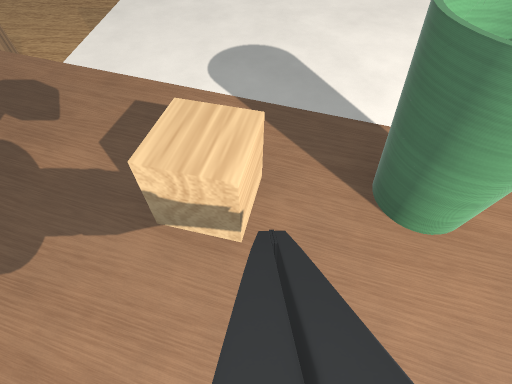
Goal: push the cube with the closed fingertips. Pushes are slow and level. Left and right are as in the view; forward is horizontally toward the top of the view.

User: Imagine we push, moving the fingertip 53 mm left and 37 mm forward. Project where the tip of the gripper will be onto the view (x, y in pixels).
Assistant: [167, 178]

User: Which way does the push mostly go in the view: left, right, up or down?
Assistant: left

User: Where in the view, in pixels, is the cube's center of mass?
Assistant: [208, 170]

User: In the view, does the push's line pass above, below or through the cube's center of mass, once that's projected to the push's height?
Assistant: Below it

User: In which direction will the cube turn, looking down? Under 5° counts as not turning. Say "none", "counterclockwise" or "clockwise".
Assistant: clockwise
